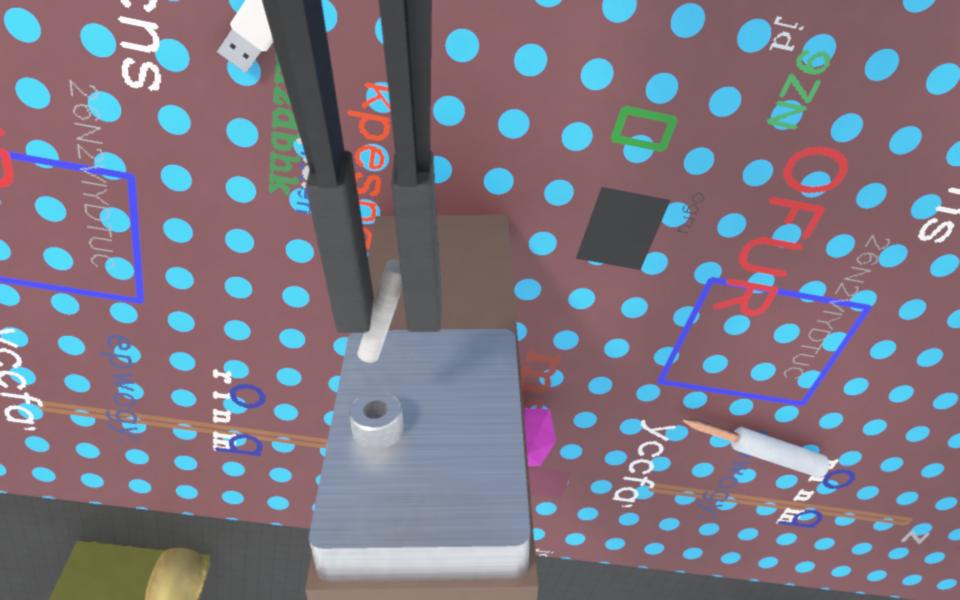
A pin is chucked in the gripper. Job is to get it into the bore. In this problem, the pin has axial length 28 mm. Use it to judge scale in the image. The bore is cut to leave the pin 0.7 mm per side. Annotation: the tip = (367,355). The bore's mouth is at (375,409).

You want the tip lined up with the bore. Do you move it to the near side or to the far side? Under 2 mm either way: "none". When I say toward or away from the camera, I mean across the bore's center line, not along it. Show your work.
Tip at (367,355), bore at (375,409)
Gap along the axis ≈ 19.9 mm
Pushed straight in, it lands at (375,411)
Its miss has a component of 1.5 px to the near side
Scale that way ≈ 2.72 px/mm
Offset = 1.5 / 2.72 = 0.6 mm
Final answer: none

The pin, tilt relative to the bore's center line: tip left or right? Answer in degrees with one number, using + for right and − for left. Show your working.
Tip at (367,355)
20 mm back along its center line: (388,293)
If it were straight, that would be at (359,290)
The difference has a component of 28.6 px right
At about 4.34 px/mm, that's 28.6 / 4.34 = 6.6 mm
Its tail end leans asin(6.6 / 20) = 19° that way, so its tip points left
Final answer: -19

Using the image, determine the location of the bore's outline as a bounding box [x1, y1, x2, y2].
[363, 400, 387, 418]

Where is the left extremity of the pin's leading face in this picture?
(357,354)

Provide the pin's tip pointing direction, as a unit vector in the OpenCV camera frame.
[-0.33, 0.76, 0.56]

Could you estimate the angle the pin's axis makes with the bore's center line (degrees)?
19°
